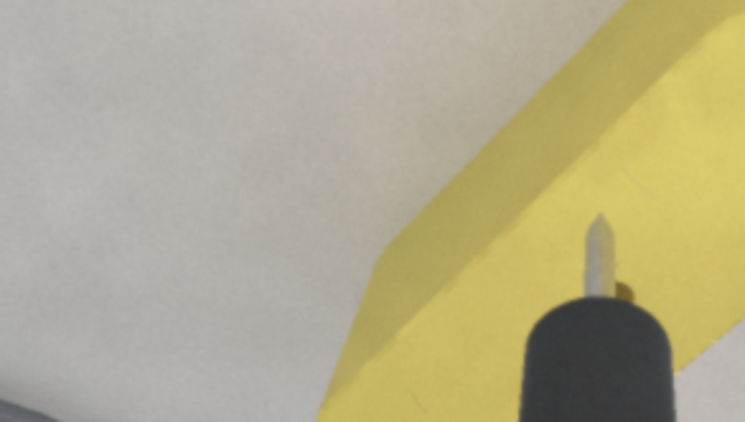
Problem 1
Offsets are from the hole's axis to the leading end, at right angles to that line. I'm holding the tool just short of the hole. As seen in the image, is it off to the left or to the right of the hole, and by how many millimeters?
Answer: To the left, 2.4 mm
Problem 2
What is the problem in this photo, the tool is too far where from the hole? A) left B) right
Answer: A
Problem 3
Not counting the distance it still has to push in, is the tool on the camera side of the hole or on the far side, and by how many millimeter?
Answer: On the camera side, 11.3 mm.
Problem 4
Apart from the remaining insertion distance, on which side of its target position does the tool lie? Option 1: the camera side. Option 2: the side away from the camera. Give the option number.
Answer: 1
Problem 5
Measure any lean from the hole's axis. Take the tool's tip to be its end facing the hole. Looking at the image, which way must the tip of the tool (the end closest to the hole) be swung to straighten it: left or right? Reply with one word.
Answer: right
